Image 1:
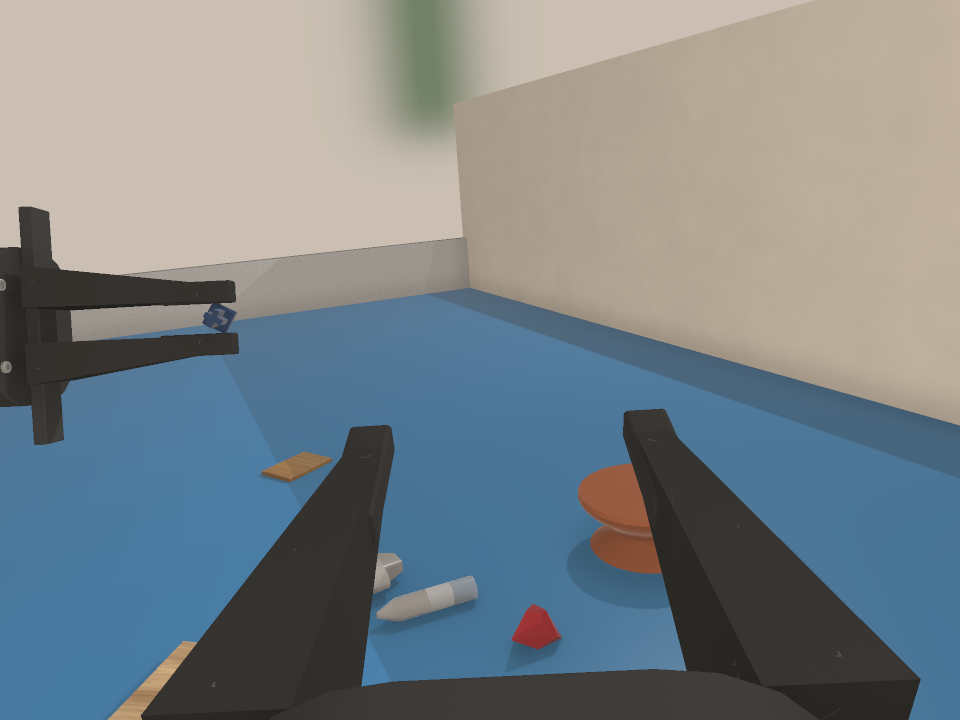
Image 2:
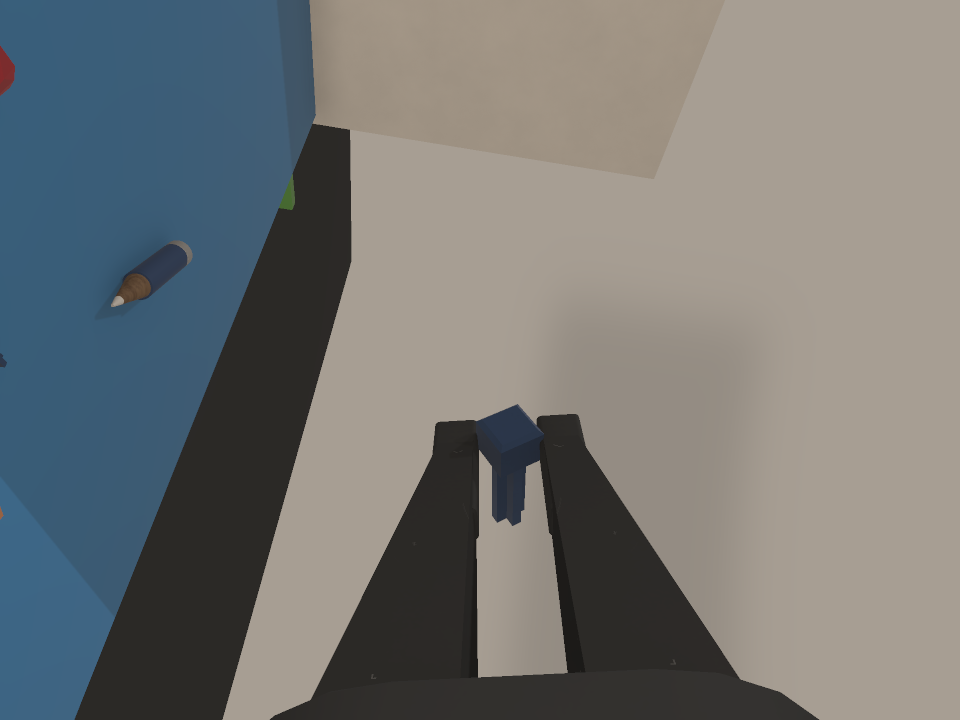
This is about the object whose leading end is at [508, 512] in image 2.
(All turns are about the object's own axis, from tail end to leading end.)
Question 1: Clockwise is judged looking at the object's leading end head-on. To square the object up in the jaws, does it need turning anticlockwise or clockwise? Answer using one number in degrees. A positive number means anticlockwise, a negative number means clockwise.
29

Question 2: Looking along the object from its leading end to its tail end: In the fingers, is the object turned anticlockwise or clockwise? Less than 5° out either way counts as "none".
clockwise

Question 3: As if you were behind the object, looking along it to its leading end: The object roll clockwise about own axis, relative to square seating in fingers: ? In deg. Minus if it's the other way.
-29
